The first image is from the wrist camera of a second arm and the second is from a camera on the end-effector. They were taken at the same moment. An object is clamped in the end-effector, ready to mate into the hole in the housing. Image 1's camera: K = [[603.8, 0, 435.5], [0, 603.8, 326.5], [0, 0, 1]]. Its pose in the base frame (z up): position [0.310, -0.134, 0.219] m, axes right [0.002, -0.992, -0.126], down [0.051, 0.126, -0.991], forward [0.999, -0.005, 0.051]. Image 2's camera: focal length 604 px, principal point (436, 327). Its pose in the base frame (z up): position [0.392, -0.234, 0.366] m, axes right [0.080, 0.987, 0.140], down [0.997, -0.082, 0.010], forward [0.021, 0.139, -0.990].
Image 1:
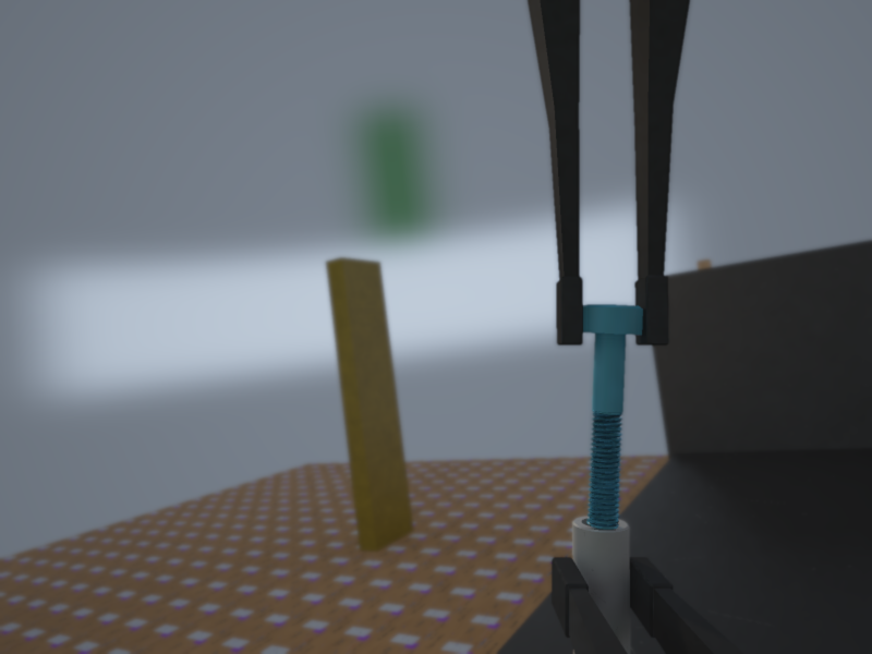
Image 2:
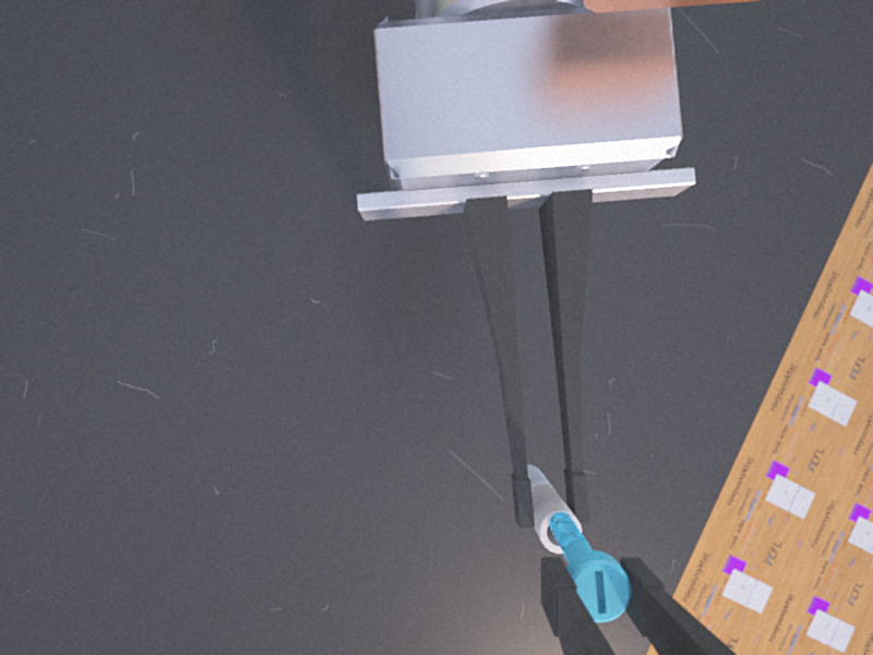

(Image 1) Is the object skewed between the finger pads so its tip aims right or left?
Left

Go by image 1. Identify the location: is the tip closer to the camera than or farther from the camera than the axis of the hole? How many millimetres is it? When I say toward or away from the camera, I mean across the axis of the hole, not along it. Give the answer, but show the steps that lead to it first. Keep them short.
Image 1: tip at (602, 525), hole at (600, 522)
Image 2: tip at (561, 522), hole at (560, 532)
Let g be the gap along the axis, d the offset away from image 1's camera, and s the offset to the right in image 1
s ≈ 0.6 mm
In image 1 it looks -0.5 mm out along the axis: 0.96 g + 0.26 d = -0.5
In image 2 it looks 1.8 mm across the axis (right is positive): -0.68 d - 0.73 s = 1.8
Solving: g = 0.4 mm, d = -3.3 mm
Answer: Closer, 3.3 mm

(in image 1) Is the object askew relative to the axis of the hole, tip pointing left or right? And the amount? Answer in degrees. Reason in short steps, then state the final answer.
Tip at (602, 525)
50 mm back along its center line: (610, 327)
If it were straight, that would be at (600, 327)
The difference has a component of 9.9 px right
At about 4.08 px/mm, that's 9.9 / 4.08 = 2.4 mm
Its tail end leans asin(2.4 / 50) = 3° that way, so its tip points left
Answer: Left, 3°

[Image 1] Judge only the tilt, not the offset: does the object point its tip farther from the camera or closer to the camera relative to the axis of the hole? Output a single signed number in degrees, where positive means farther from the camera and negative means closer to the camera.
1
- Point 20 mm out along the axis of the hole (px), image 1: (599, 444)
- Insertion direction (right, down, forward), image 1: [0.00, 1.00, -0.04]
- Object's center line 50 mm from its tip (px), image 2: (595, 583)
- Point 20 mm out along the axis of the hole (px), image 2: (575, 555)
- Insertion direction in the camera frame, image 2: [-0.01, -0.01, 1.00]
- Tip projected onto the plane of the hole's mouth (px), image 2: (560, 522)
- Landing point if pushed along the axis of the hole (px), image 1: (602, 526)

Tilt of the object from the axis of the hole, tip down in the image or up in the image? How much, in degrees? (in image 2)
Down, 1°

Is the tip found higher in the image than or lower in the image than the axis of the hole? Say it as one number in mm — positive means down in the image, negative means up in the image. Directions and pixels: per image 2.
-3.3

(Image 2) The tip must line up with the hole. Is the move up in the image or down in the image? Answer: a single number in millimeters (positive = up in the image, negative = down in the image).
-3.3

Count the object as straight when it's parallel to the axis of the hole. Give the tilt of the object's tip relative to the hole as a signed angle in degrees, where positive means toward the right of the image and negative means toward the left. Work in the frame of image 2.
+3°

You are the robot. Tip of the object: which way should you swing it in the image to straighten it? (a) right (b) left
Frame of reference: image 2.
b
